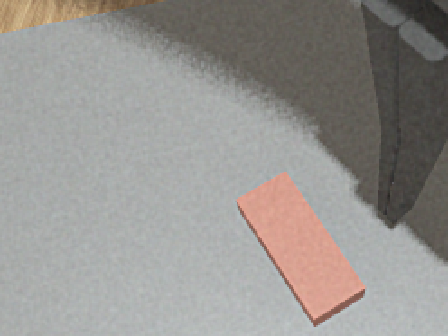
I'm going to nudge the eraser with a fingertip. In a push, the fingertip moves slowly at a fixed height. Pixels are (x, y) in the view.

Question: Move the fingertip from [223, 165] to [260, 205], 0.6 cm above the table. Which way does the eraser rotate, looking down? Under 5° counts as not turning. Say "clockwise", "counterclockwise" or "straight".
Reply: straight
